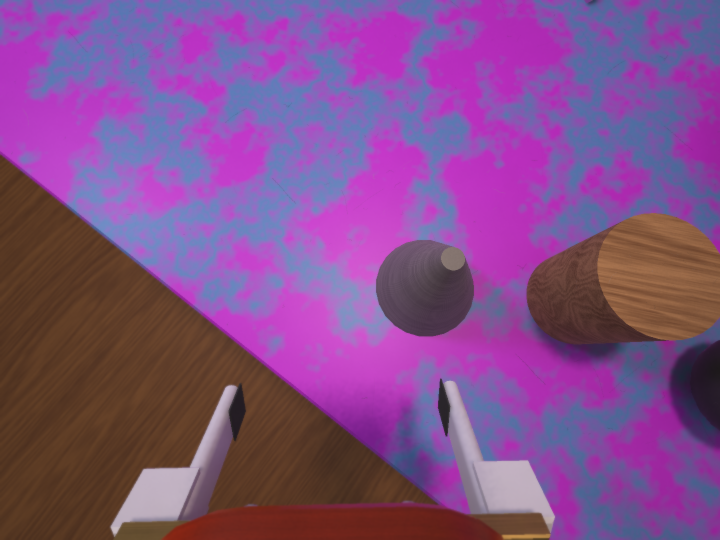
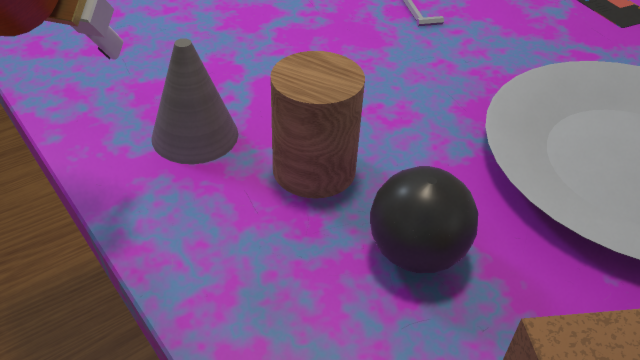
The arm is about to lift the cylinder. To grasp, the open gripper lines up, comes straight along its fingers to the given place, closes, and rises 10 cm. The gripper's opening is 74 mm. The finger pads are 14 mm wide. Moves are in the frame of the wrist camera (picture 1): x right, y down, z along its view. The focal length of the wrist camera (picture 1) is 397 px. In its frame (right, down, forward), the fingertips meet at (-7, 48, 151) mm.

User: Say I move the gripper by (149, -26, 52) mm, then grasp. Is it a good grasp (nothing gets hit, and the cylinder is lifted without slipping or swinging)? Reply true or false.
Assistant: true

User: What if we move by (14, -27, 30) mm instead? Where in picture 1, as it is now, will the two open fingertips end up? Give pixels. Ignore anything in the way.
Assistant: (293, 317) and (456, 314)

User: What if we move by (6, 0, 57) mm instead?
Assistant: (287, 362) and (429, 359)
